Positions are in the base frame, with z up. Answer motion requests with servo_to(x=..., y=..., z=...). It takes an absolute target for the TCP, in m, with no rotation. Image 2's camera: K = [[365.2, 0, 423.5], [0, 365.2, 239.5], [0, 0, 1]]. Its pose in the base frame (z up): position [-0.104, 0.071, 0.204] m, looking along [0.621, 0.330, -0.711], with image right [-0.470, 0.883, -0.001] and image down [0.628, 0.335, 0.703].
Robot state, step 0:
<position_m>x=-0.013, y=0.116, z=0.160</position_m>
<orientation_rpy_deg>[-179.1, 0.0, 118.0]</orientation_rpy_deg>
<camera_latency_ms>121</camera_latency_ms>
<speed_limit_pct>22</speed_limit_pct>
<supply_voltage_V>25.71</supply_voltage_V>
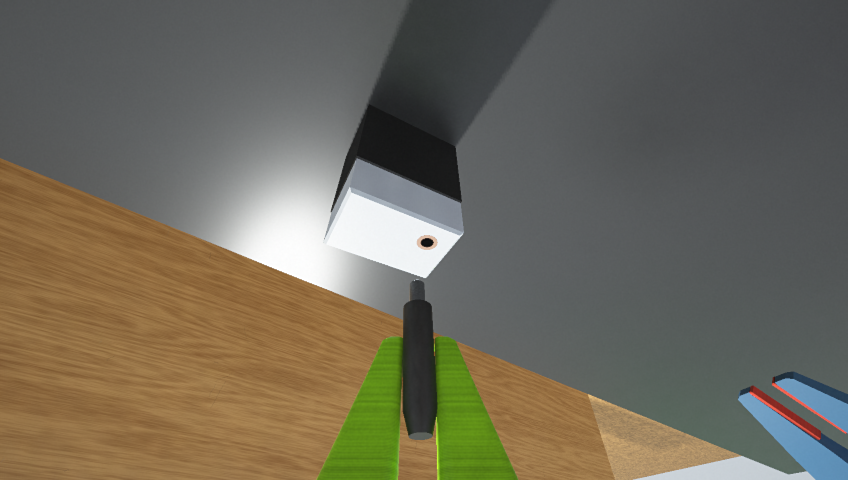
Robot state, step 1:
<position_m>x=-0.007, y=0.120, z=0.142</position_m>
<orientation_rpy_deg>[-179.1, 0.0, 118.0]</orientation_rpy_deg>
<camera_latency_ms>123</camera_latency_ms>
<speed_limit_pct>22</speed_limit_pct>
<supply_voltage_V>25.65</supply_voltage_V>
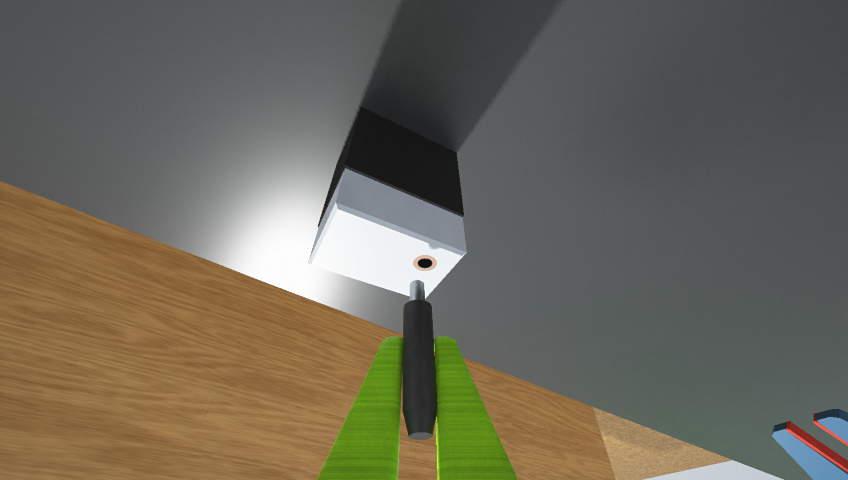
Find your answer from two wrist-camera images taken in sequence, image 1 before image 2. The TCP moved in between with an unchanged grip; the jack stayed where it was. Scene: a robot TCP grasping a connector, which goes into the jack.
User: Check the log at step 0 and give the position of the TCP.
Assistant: x=-0.013, y=0.116, z=0.160

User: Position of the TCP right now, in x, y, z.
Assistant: x=-0.007, y=0.120, z=0.142
